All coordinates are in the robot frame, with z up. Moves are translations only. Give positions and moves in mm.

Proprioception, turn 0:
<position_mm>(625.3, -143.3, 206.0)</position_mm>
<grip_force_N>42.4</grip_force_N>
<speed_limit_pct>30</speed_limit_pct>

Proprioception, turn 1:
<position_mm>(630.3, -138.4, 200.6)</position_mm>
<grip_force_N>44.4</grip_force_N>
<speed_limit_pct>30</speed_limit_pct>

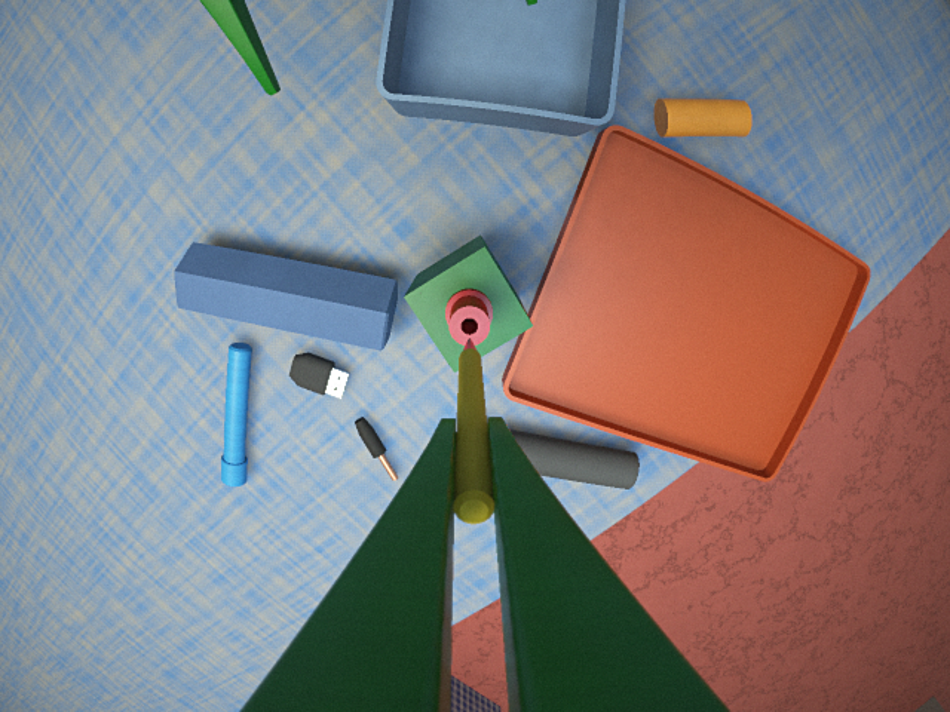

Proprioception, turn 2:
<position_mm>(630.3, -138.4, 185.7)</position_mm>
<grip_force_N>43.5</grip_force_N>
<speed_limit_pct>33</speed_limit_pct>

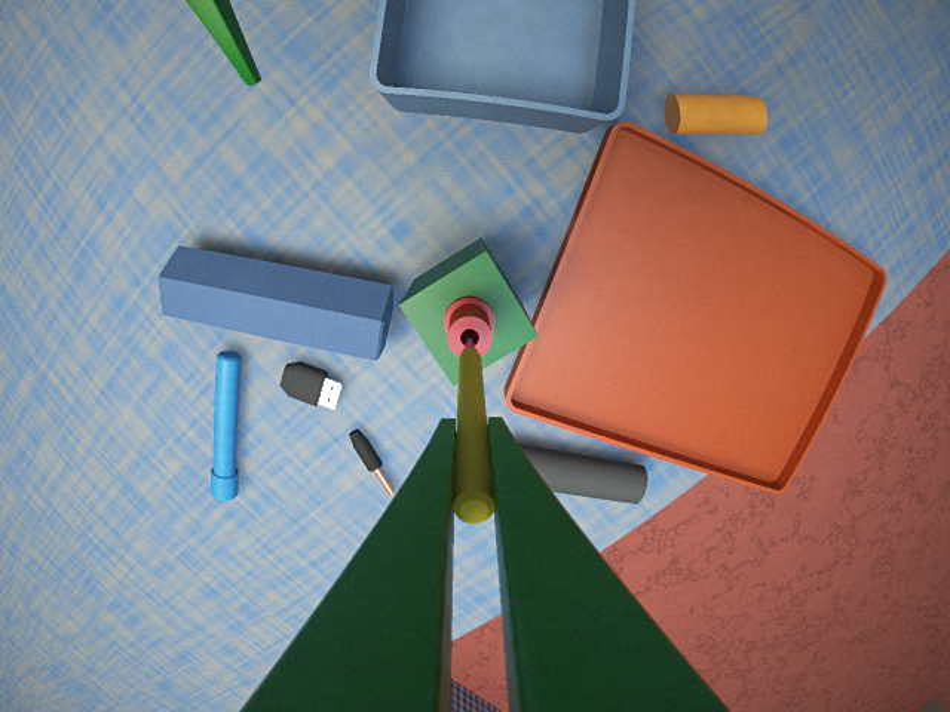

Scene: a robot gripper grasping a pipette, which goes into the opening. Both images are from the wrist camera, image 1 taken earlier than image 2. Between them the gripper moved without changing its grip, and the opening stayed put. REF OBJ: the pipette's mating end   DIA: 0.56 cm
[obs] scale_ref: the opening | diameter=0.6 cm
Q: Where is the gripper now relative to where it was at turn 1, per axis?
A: (0.0, 0.0, -14.9)
